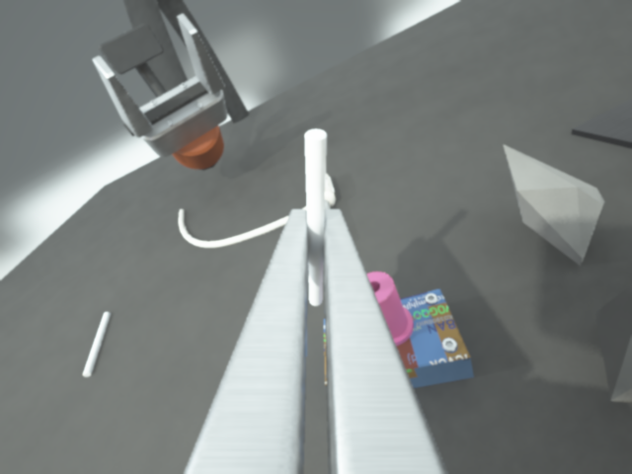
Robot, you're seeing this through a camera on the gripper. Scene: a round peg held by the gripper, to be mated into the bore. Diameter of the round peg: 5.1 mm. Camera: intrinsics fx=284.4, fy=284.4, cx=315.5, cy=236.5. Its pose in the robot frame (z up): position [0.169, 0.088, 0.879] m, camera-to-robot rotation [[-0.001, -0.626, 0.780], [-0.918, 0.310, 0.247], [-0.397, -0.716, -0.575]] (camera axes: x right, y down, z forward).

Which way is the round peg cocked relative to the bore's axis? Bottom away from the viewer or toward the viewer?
Away
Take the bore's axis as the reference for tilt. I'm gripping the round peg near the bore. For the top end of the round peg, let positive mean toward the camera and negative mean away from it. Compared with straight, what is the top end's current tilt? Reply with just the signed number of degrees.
13.5
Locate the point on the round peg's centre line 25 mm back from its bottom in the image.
[316, 261]
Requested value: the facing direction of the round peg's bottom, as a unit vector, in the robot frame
[0.10, 0.39, -0.91]
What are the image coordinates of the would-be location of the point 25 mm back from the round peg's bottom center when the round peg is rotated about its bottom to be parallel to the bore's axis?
[288, 260]
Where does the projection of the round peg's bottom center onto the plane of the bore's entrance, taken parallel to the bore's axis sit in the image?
[318, 304]
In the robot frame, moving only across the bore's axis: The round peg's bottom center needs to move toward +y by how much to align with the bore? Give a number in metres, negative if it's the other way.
-0.0239
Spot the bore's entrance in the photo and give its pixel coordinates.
[373, 286]
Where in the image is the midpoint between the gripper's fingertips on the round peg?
[315, 226]
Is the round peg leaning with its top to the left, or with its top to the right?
Top to the right
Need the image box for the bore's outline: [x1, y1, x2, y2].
[366, 281, 380, 292]
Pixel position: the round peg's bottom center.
[316, 300]
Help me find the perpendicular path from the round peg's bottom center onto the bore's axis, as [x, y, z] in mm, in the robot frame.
[1.3, -23.9, 0.0]
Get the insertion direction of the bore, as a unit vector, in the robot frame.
[0.00, 0.00, -1.00]
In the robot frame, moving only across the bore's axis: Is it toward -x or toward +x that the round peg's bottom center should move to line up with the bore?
+x
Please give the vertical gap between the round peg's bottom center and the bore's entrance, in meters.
0.0026 m
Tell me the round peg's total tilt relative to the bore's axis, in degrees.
24.0°
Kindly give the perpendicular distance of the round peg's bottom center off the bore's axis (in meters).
0.0239 m
